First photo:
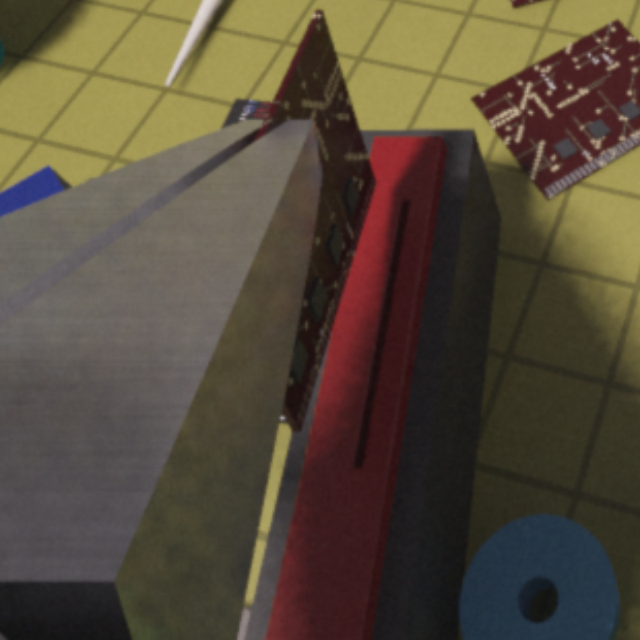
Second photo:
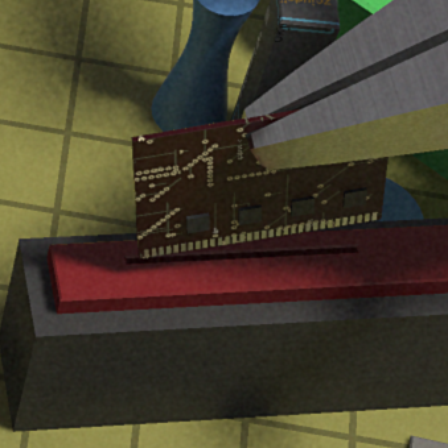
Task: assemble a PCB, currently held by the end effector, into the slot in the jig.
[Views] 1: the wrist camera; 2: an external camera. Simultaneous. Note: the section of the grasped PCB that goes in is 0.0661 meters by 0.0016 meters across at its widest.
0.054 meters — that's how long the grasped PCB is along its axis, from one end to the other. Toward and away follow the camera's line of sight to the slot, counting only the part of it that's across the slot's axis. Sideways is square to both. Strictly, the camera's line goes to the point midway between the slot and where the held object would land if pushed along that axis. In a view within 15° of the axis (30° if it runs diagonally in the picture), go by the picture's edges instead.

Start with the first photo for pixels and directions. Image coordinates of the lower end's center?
(340, 292)

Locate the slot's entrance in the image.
(383, 321)

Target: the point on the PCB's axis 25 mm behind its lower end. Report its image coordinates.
(310, 219)

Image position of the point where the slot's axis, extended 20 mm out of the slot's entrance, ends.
(359, 286)

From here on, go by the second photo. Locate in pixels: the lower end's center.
(259, 237)

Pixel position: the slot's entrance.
(243, 254)

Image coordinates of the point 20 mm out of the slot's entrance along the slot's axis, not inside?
(258, 212)

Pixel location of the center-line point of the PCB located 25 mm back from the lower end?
(260, 183)

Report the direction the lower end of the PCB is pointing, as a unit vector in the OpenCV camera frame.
[0.13, 0.56, 0.82]

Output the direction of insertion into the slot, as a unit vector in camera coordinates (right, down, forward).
[-0.07, 0.57, 0.82]

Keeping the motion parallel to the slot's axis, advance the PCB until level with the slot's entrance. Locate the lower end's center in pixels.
(246, 270)

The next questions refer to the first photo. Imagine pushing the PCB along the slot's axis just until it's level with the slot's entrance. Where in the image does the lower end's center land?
(360, 320)

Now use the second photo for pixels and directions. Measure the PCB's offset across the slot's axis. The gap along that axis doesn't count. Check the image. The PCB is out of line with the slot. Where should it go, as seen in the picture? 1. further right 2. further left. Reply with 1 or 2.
2

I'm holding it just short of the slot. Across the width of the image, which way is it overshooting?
To the right.

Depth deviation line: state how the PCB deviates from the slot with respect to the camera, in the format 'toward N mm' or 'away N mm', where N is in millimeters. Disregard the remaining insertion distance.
toward 5 mm

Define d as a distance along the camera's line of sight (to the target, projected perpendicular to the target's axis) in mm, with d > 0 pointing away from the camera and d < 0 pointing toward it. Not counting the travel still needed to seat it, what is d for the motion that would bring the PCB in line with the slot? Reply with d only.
5

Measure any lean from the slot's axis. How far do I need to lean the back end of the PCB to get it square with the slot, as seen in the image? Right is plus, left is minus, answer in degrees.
11°

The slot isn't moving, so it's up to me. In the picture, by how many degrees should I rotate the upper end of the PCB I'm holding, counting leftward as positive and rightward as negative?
-11°

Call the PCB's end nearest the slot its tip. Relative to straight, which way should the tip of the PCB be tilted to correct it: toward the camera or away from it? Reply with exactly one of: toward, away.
toward
